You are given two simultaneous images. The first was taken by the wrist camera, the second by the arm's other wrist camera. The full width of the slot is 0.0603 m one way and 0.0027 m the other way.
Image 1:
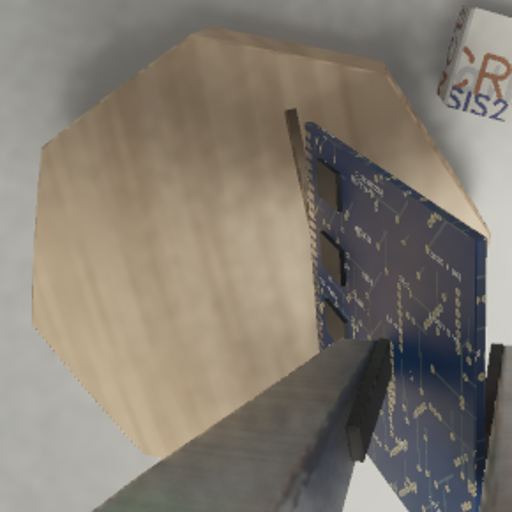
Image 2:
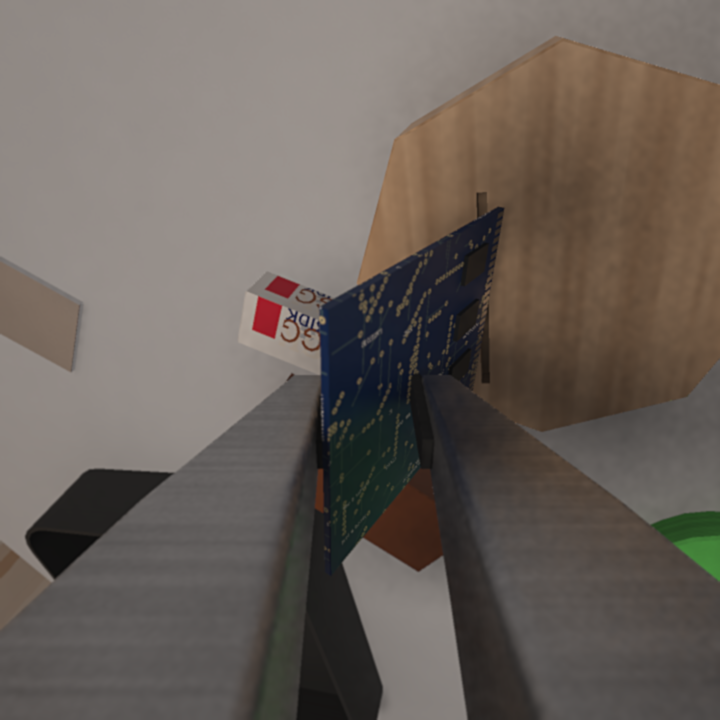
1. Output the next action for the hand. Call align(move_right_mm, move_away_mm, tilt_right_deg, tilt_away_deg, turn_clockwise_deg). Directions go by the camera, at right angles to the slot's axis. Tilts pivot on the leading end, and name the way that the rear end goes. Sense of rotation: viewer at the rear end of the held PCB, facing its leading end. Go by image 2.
align(-0.4, 0.2, 19, 3, -9)
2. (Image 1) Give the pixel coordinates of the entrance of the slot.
(319, 244)
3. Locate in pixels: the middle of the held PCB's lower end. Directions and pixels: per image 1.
(315, 264)
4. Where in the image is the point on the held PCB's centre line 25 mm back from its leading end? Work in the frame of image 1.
(359, 314)
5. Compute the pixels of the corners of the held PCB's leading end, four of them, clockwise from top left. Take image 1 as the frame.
(304, 127), (312, 126), (329, 384), (322, 386)
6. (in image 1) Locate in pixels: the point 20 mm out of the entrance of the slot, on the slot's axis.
(316, 277)
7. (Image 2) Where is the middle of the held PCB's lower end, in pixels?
(482, 318)
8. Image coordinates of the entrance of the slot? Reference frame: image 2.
(483, 298)
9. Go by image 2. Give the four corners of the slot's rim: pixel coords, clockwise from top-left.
(476, 192), (487, 191), (489, 383), (481, 383)
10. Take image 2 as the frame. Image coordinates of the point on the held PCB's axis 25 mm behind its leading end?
(441, 357)
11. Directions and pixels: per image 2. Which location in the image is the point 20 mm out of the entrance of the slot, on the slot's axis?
(479, 332)
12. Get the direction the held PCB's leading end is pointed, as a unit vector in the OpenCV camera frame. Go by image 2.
[0.56, -0.42, 0.71]
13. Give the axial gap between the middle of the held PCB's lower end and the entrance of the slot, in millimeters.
12.5 mm
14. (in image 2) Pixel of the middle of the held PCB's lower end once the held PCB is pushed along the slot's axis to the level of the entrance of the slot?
(485, 297)
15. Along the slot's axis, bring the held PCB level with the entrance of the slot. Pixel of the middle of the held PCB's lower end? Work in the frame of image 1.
(317, 244)
